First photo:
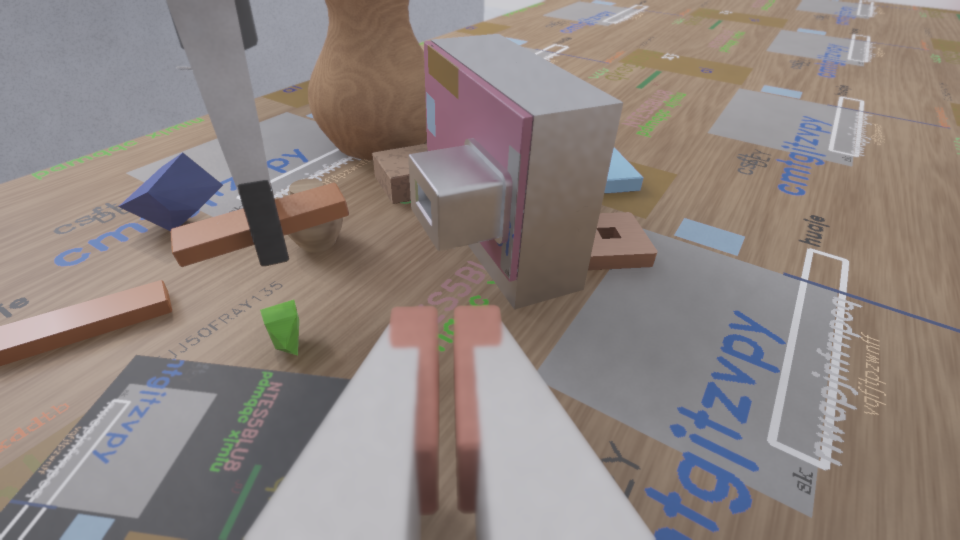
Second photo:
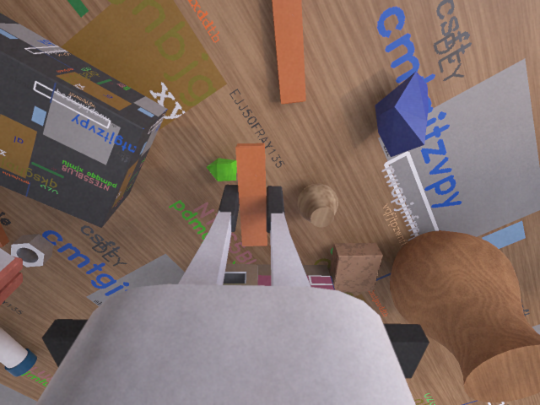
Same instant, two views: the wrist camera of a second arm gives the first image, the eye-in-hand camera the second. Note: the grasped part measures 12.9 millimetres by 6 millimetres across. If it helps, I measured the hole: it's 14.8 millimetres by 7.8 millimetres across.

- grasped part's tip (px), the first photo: (342, 198)
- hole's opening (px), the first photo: (422, 202)
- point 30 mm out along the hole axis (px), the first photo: (332, 219)
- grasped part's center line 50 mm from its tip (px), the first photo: (184, 245)
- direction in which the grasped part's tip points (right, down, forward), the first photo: [0.89, -0.33, 0.30]
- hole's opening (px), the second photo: (231, 277)
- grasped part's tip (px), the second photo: (255, 243)
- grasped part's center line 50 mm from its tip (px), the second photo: (250, 150)
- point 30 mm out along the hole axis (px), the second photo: (230, 234)
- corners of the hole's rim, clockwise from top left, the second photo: (219, 272), (245, 272), (244, 282), (217, 282)
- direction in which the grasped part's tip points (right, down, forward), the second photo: [0.02, 0.91, 0.42]
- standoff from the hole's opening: 24.0 mm
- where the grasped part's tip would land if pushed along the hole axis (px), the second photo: (254, 277)
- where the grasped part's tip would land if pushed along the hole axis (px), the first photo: (411, 185)

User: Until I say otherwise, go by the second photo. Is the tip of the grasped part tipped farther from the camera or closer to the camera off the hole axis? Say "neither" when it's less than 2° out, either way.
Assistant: closer

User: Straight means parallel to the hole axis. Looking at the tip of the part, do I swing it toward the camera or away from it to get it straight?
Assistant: Away

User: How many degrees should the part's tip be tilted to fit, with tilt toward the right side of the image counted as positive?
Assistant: -3°

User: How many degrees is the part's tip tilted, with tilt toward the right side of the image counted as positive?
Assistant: 3°

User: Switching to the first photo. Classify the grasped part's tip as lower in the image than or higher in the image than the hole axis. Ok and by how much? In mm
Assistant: higher, 6.2 mm

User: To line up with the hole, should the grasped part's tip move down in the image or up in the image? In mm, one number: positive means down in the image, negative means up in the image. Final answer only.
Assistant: 6.2
